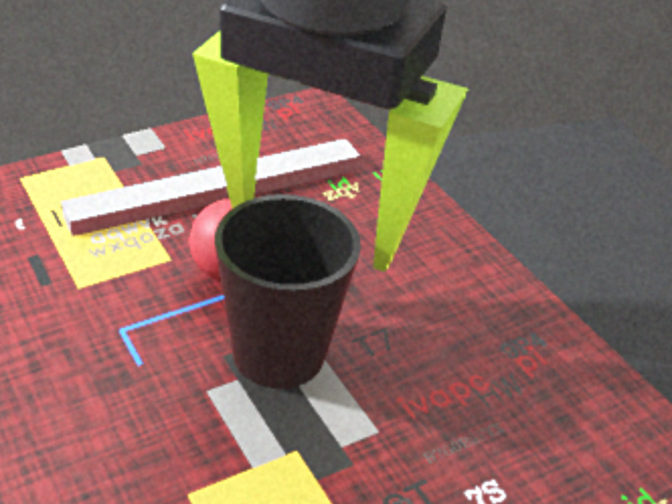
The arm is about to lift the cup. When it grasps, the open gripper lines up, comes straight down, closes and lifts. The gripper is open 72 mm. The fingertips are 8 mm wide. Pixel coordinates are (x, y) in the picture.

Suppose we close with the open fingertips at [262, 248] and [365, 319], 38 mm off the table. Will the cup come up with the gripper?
Yes
